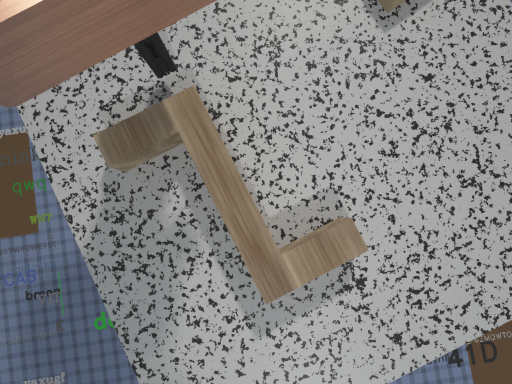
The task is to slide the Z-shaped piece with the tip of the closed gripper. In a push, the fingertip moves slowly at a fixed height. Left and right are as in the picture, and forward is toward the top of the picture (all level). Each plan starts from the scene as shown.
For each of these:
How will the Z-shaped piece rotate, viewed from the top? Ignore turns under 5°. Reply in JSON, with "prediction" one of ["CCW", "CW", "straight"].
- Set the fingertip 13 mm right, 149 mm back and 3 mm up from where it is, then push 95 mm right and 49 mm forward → {"prediction": "CCW"}
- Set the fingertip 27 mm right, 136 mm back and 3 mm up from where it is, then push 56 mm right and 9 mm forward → {"prediction": "CCW"}
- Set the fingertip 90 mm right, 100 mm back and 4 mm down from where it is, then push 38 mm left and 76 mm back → {"prediction": "CW"}
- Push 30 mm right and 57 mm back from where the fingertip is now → {"prediction": "straight"}
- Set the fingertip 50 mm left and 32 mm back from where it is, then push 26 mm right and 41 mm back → {"prediction": "CCW"}
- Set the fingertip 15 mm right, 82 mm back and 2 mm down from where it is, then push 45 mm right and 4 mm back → {"prediction": "straight"}
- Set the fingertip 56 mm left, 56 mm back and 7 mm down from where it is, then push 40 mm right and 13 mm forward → {"prediction": "CW"}
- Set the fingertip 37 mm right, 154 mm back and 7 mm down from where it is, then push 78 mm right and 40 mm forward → {"prediction": "CCW"}
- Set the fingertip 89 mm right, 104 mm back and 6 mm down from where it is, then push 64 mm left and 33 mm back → {"prediction": "CW"}
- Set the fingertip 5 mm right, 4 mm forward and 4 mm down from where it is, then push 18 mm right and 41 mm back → {"prediction": "straight"}
